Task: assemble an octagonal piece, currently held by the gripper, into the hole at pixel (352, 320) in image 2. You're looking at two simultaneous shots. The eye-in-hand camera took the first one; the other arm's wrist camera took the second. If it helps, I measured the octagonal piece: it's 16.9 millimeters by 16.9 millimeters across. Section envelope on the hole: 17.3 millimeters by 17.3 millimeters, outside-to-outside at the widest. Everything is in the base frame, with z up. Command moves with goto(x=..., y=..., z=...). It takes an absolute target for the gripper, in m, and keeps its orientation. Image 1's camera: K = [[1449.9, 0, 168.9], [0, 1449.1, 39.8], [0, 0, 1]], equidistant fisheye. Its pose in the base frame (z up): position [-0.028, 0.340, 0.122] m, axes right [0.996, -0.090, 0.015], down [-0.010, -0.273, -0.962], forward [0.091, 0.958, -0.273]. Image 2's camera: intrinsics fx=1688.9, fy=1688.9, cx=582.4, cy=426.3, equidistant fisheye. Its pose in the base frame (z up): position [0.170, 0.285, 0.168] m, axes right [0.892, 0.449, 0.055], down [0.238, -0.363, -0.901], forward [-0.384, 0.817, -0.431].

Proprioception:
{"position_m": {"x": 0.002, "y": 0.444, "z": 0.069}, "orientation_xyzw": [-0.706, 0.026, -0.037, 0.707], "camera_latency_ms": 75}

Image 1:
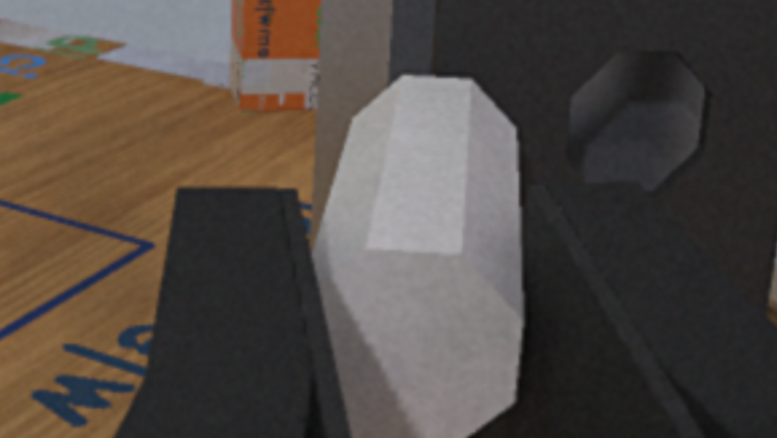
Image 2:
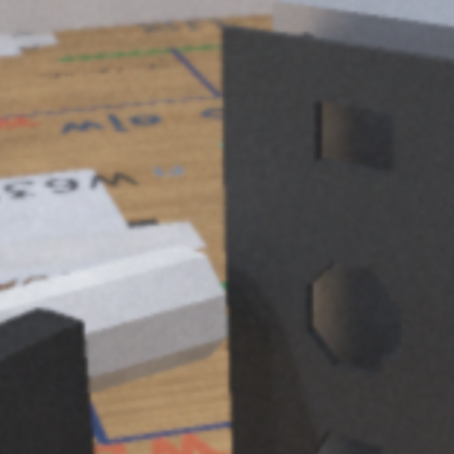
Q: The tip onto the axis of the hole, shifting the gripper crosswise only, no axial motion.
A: goto(x=0.028, y=0.444, z=0.070)
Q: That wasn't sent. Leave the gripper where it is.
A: goto(x=0.002, y=0.444, z=0.069)
